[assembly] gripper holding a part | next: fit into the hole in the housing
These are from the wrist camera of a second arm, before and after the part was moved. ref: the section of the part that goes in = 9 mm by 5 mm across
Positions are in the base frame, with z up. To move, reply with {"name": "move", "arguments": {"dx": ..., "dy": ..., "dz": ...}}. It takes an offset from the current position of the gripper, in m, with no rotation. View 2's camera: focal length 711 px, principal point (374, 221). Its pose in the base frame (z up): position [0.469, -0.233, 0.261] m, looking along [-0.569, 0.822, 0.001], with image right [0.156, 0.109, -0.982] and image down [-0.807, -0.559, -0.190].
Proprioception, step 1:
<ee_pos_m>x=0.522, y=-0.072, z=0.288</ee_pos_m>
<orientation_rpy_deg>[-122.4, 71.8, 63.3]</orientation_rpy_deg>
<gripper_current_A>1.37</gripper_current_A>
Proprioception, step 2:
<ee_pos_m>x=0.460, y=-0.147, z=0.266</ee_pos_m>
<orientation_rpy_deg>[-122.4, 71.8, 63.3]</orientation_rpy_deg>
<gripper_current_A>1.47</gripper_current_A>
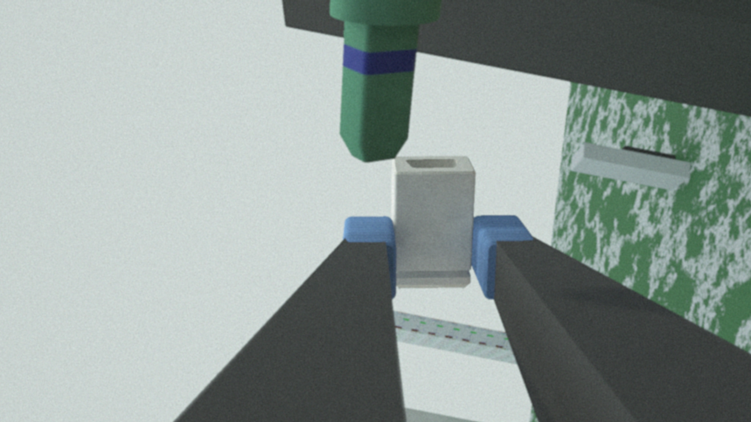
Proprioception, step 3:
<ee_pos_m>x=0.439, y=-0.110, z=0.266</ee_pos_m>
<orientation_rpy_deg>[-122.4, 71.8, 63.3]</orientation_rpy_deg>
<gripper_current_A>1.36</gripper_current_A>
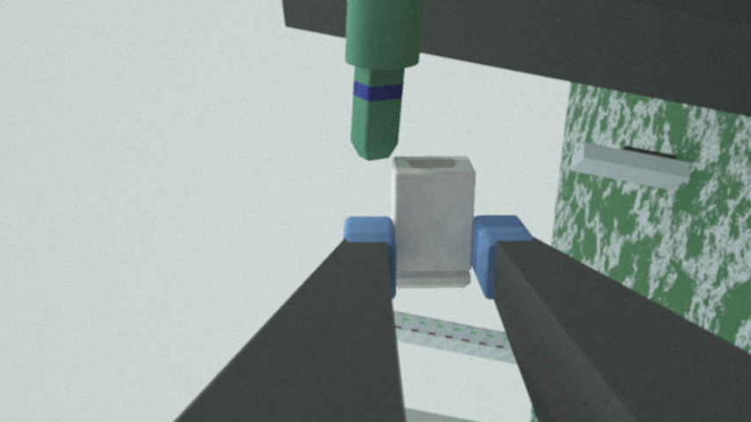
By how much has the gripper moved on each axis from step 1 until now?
x=-0.083, y=-0.038, z=-0.022
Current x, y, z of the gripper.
x=0.439, y=-0.110, z=0.266
